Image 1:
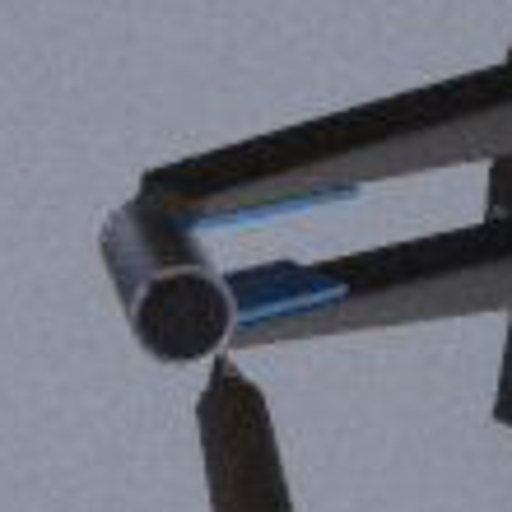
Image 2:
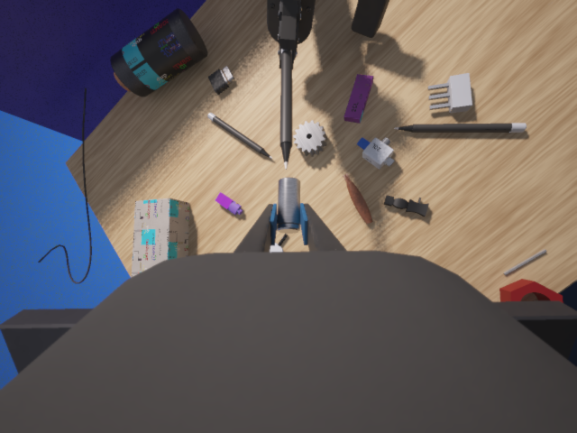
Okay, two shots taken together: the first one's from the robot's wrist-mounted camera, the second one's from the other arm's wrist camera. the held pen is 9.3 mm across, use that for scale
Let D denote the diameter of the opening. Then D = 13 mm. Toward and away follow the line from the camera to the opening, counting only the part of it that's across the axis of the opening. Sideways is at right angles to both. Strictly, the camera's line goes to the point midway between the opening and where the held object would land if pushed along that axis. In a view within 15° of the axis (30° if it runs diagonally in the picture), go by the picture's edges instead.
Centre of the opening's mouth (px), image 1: (183, 317)
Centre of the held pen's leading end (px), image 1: (219, 351)
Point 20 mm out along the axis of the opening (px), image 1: (210, 370)
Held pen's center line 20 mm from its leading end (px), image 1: (231, 410)
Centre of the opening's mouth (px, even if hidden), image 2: (289, 181)
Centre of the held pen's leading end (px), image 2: (286, 169)
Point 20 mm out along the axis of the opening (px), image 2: (289, 155)
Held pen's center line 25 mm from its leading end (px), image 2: (286, 139)
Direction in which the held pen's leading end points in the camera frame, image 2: [0.00, 0.93, -0.38]
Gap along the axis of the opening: 7.4 mm
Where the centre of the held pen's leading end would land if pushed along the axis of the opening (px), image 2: (285, 179)
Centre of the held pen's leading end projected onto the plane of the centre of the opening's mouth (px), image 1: (209, 332)

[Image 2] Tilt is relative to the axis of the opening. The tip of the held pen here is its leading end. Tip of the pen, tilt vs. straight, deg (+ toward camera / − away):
7°

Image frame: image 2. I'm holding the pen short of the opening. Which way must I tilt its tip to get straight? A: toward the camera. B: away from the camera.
B

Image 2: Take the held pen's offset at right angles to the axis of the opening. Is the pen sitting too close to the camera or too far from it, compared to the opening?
Too close

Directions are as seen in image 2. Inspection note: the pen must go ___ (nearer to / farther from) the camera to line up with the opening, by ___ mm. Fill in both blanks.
Farther from, 3.9 mm

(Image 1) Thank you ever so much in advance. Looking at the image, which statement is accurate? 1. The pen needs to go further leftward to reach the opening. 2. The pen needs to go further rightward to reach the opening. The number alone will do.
1

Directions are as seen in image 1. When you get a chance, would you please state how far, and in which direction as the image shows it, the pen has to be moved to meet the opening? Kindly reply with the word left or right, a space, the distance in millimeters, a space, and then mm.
left 2.3 mm
